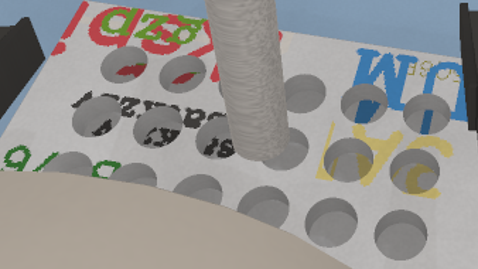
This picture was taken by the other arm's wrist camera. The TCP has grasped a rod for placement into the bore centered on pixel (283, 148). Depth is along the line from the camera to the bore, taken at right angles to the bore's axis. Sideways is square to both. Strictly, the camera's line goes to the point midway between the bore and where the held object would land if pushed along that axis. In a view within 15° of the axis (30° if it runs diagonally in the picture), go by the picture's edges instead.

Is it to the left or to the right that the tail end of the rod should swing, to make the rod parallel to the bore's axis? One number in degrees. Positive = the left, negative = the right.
7
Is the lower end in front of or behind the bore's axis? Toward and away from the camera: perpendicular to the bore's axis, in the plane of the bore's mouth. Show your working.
Lower end at (261, 138), bore at (283, 148)
Gap along the axis ≈ 17.8 mm
Pushed straight in, it lands at (277, 183)
Its miss has a component of 31.3 px toward the viewer
Scale that way ≈ 4.48 px/mm
Offset = 31.3 / 4.48 = 7.0 mm
=> in front
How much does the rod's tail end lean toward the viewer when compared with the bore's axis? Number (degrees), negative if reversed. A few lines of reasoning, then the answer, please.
Lower end at (261, 138)
30 mm back along its center line: (241, 6)
If it were straight, that would be at (222, 32)
The difference has a component of 21.1 px away from the viewer
At about 5.4 px/mm, that's 21.1 / 5.4 = 3.9 mm
Its tail end leans asin(3.9 / 30) = 7° that way, so its lower end points toward the viewer
=> -7
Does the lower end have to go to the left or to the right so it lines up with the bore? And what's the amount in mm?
3.3 mm right
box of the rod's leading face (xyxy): [232, 117, 289, 161]
